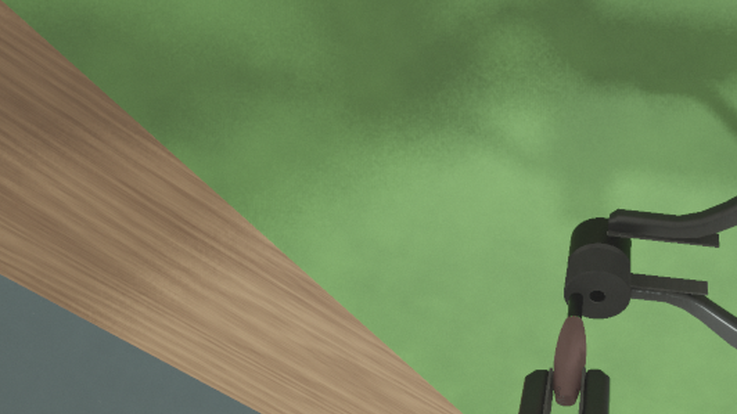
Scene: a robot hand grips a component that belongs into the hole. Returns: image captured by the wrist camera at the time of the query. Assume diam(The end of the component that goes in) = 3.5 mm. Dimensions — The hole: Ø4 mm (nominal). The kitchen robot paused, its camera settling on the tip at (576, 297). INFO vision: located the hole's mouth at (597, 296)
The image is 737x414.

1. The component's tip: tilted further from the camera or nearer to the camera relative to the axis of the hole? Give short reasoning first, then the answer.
If it were straight, the component would be seen about 45° from end-on
It's seen about 48° from end-on
Its back end leans 48 - 45 = 3° further from the camera, so its tip points nearer to the camera
So: Nearer
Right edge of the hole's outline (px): (605, 297)
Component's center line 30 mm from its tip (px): (565, 400)
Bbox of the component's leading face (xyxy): [569, 292, 583, 301]
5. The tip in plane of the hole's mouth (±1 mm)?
Yes
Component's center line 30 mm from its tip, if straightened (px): (565, 395)
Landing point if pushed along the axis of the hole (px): (576, 295)
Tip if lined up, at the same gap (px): (597, 298)
